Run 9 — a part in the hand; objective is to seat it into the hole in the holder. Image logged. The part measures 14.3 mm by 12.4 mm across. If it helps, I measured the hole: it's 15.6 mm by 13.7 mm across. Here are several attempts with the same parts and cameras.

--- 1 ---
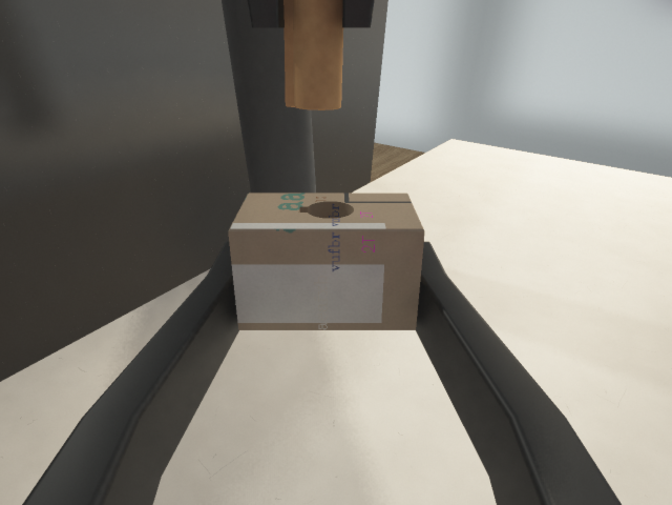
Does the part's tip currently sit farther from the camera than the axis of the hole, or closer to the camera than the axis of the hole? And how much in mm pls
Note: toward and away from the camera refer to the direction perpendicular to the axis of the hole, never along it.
Farther, 0.3 mm

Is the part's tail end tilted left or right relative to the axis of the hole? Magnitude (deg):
Right, 1 degree

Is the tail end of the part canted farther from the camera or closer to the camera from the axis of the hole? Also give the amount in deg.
Farther, 2 degrees
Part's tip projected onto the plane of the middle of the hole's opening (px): [319, 209]

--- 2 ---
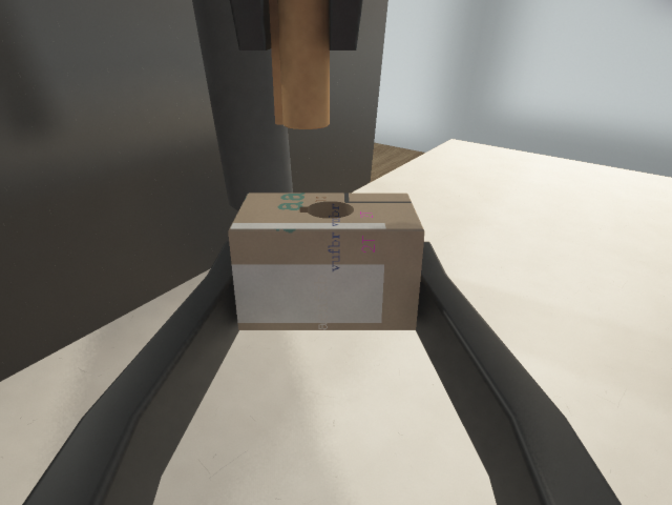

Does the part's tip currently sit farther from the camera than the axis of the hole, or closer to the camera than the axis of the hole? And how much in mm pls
Farther, 1.1 mm

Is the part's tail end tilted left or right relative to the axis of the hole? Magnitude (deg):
0 degrees

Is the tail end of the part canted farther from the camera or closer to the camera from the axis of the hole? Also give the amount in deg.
0 degrees
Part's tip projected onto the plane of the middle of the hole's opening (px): [308, 208]

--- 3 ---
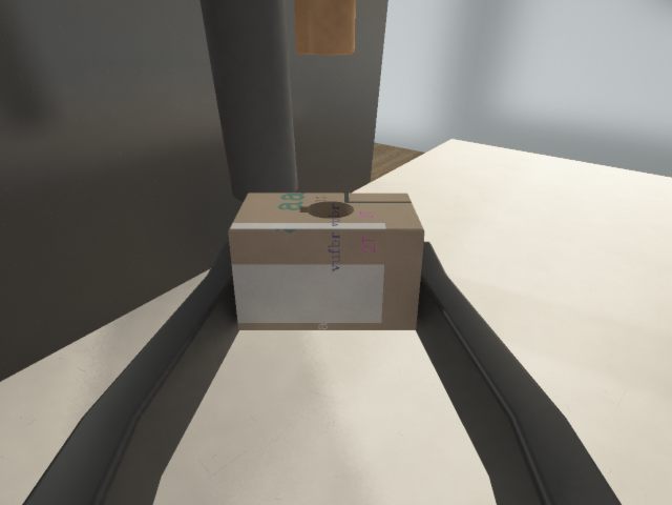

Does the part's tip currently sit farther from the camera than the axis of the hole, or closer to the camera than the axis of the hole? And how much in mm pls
0.0 mm

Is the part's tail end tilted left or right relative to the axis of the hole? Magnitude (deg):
0 degrees

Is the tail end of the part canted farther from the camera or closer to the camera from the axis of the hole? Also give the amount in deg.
0 degrees
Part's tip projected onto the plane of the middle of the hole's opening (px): [330, 209]

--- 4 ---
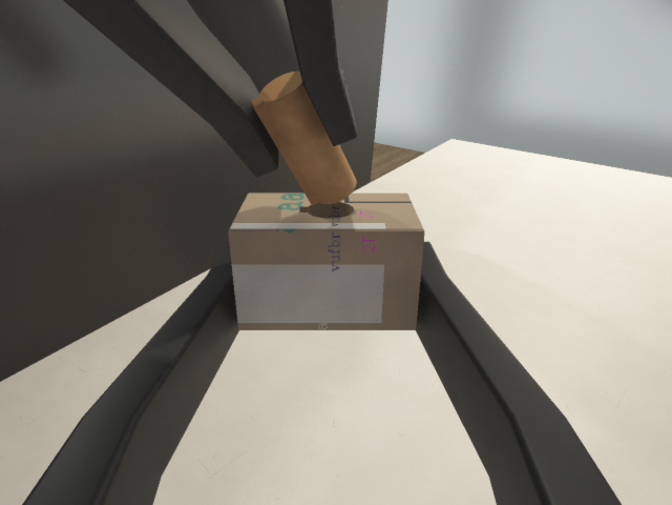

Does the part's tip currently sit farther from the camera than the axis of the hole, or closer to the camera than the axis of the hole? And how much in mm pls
Farther, 0.1 mm

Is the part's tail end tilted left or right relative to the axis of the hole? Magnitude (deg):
Left, 23 degrees

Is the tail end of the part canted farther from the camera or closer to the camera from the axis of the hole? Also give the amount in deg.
Closer, 21 degrees
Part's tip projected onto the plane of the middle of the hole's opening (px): [336, 209]

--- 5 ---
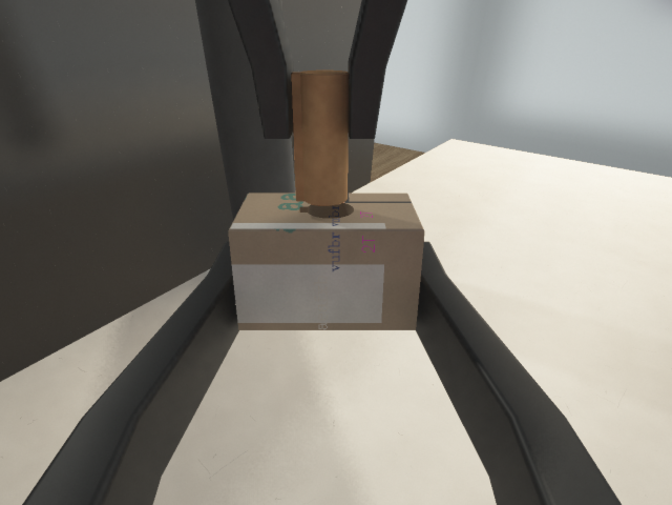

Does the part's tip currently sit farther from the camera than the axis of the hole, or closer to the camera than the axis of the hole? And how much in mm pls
Closer, 1.7 mm

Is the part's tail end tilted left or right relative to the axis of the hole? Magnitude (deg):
0 degrees

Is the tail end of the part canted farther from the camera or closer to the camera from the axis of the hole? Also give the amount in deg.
0 degrees
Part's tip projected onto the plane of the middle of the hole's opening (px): [325, 211]

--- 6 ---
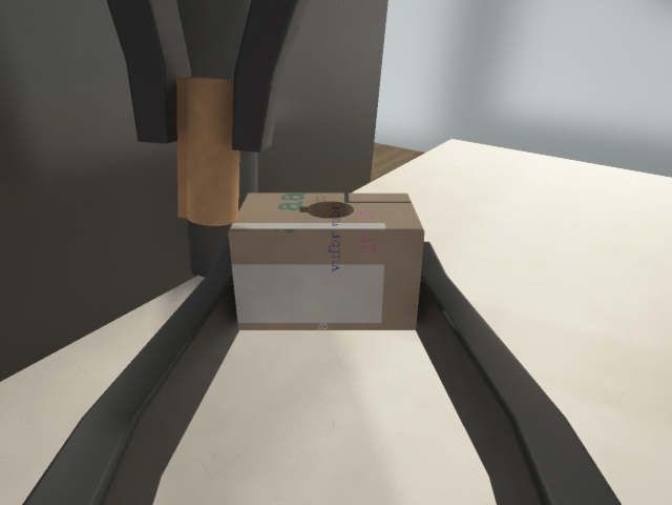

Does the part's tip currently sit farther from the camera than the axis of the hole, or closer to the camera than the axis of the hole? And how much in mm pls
Closer, 11.5 mm

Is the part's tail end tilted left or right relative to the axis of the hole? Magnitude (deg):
Right, 6 degrees

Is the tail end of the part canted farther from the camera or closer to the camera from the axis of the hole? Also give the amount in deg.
Farther, 7 degrees
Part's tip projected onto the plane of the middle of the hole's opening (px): [214, 231]

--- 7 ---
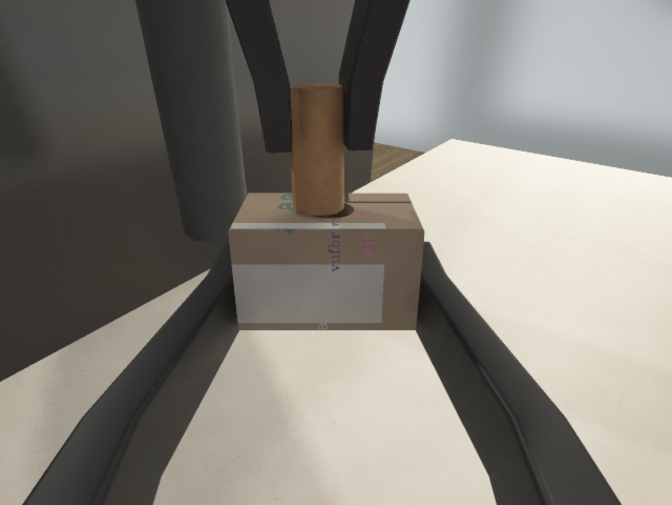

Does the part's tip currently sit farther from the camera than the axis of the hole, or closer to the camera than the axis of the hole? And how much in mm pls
Farther, 0.4 mm

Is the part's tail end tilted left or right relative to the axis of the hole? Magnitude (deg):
Left, 1 degree

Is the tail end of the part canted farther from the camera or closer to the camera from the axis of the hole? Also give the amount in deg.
0 degrees
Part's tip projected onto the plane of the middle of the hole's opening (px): [322, 209]

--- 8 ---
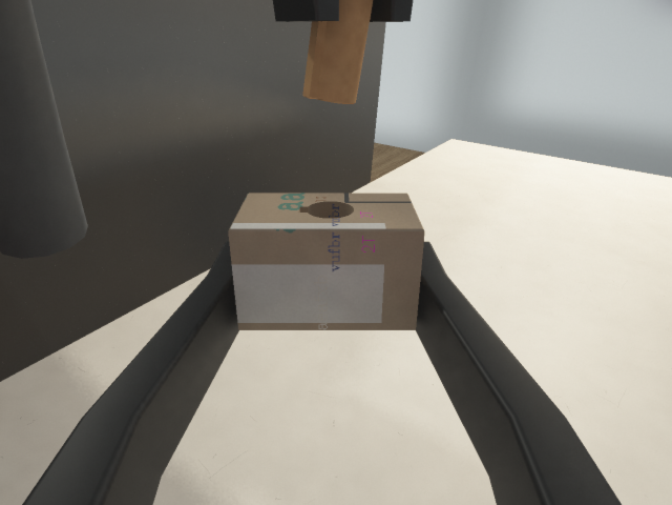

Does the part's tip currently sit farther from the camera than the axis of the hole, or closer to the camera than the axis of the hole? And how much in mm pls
Farther, 2.5 mm

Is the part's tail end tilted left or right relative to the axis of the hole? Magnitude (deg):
Right, 9 degrees

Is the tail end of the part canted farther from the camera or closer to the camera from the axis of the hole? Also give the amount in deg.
Farther, 1 degree
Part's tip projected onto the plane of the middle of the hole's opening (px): [332, 206]
